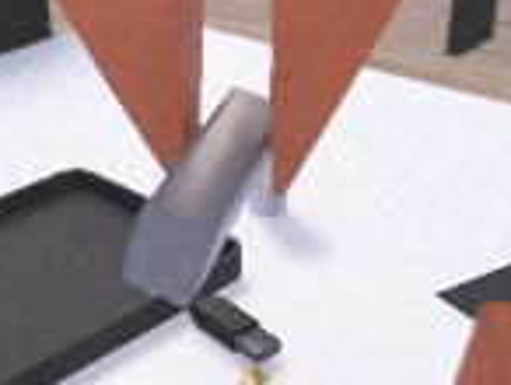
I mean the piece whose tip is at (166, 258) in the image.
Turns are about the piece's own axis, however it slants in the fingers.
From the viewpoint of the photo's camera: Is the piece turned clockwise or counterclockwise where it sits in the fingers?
Clockwise
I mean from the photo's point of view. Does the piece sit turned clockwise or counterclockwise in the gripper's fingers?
Clockwise
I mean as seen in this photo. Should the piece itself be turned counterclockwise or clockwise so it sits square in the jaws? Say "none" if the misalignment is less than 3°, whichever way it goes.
Counterclockwise
